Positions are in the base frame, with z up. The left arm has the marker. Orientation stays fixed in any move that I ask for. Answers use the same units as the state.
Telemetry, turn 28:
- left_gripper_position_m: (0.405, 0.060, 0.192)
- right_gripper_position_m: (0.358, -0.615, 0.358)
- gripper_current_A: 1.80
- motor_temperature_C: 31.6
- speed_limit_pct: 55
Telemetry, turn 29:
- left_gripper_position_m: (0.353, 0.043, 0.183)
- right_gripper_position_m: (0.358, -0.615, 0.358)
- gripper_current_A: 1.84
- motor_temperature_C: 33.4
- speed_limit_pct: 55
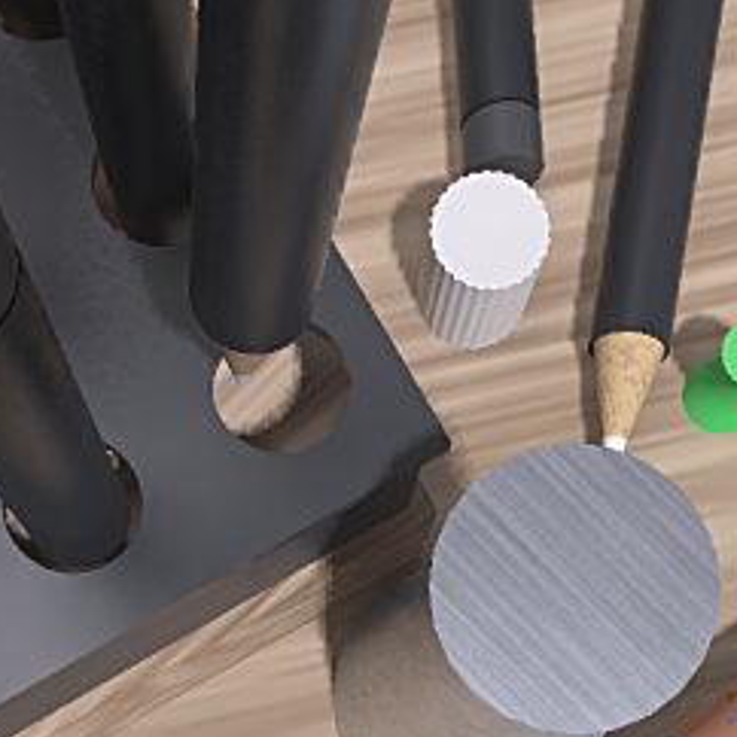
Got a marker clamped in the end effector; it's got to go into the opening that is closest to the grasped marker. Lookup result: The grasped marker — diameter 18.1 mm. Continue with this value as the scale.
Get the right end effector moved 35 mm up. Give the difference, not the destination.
(0.000, 0.000, 0.035)
